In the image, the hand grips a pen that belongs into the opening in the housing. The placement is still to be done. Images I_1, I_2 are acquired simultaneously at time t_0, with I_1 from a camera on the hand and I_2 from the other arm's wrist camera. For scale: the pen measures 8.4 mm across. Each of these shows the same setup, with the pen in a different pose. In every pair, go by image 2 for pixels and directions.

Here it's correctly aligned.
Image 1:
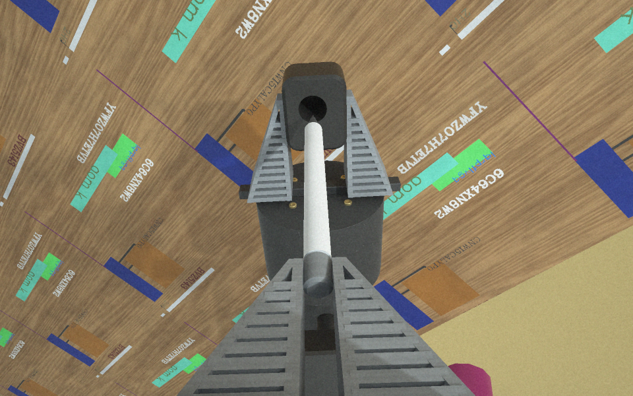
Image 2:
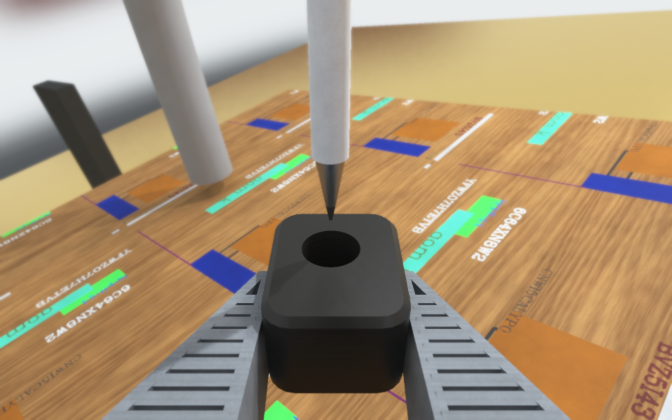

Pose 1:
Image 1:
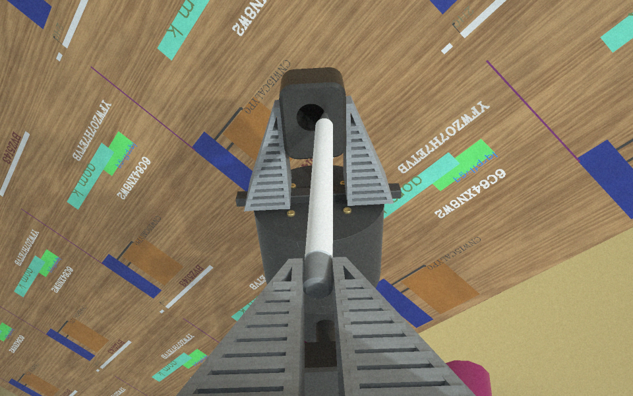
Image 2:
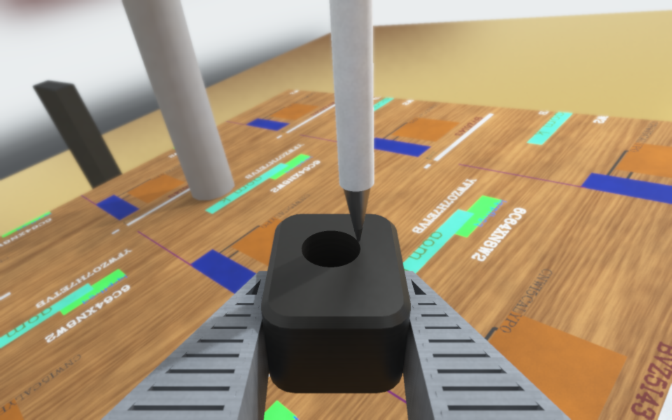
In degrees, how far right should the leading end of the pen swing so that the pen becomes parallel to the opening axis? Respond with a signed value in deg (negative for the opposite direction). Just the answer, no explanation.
-3
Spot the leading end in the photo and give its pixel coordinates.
[358, 240]
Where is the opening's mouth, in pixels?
[330, 248]
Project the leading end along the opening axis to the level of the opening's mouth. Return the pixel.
[358, 240]

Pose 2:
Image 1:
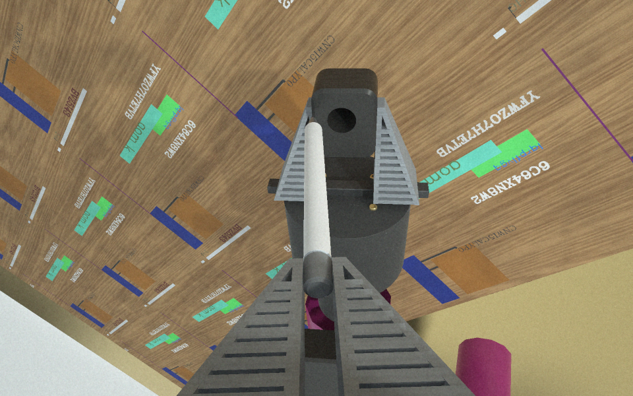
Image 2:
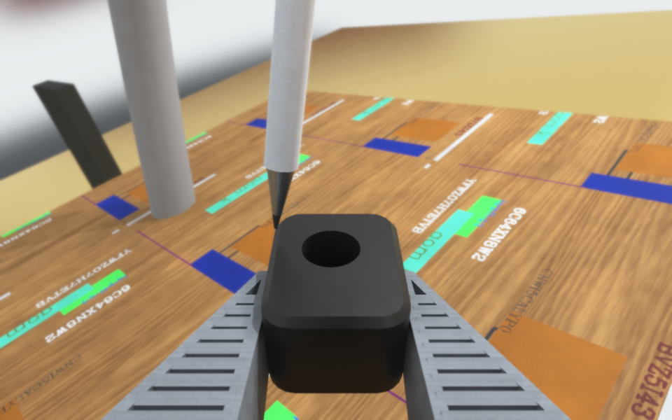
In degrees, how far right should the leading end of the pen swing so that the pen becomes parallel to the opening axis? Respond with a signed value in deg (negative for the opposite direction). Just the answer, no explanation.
8
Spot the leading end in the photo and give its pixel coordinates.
[275, 228]
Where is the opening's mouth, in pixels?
[330, 248]
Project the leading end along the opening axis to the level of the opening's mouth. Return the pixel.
[276, 237]

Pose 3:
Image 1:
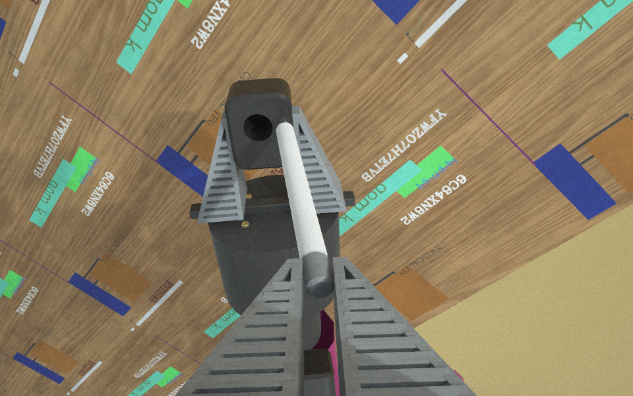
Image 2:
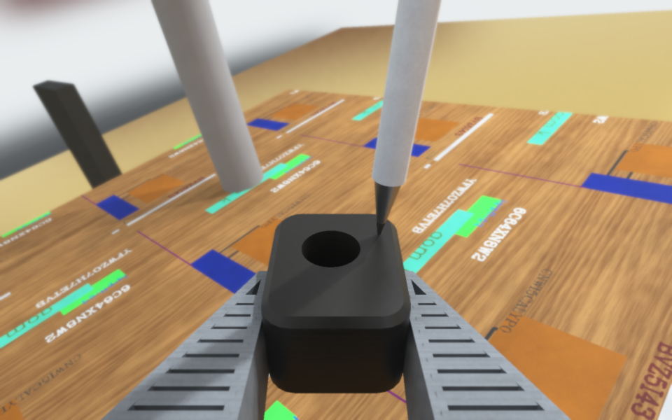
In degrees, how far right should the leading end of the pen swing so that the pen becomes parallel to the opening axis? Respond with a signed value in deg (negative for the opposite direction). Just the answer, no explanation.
5
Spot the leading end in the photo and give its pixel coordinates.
[378, 234]
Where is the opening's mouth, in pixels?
[330, 248]
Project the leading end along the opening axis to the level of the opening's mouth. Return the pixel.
[378, 234]

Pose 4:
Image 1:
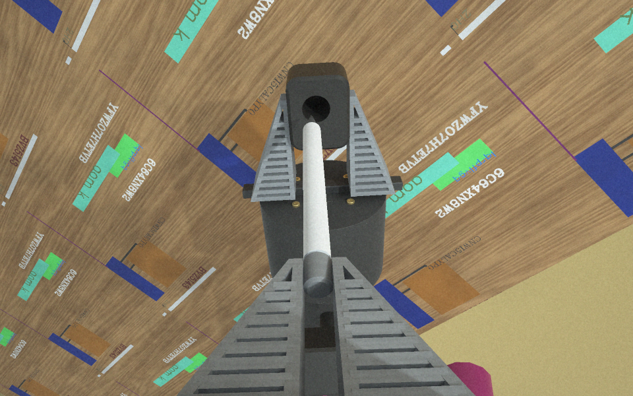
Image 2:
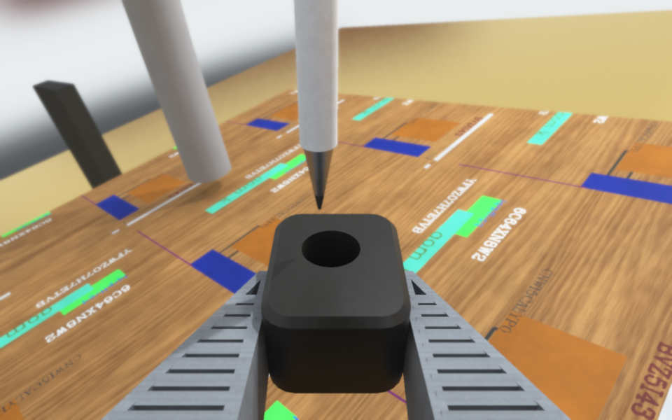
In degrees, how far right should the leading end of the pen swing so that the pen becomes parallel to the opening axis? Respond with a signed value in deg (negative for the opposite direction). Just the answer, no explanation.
0
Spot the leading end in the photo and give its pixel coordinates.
[319, 208]
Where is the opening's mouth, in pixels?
[330, 248]
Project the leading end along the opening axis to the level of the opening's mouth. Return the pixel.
[320, 245]

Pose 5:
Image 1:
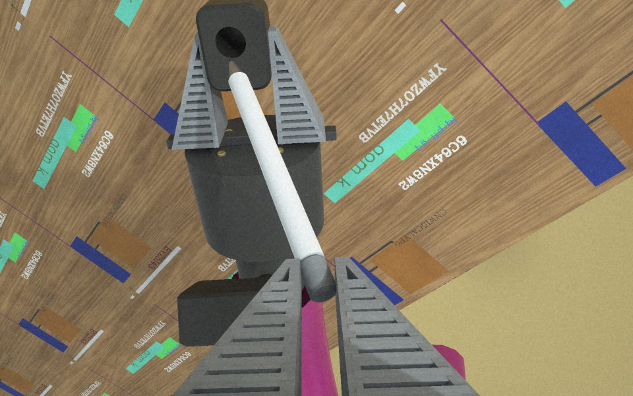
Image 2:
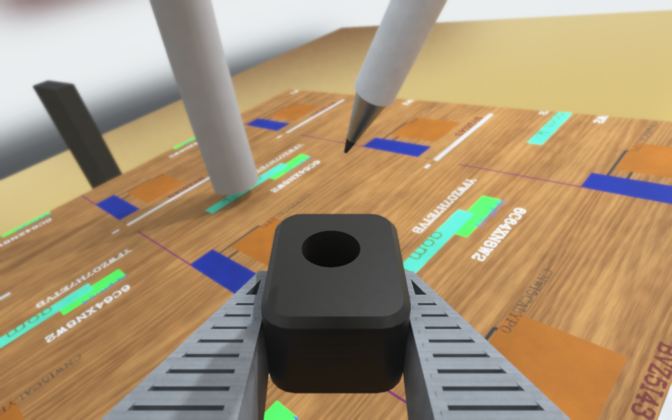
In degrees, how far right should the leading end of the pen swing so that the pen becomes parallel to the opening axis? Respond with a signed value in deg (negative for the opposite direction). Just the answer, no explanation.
18
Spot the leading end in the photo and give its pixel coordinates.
[345, 152]
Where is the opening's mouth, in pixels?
[330, 248]
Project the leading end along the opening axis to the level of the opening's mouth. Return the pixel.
[344, 248]
